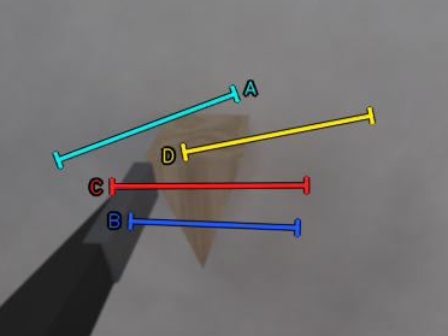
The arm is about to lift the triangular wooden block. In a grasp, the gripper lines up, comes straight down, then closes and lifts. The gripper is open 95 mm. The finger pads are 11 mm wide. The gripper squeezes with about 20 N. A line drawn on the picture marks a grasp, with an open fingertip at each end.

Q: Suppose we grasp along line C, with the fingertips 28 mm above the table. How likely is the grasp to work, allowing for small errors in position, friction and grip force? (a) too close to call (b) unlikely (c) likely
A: c
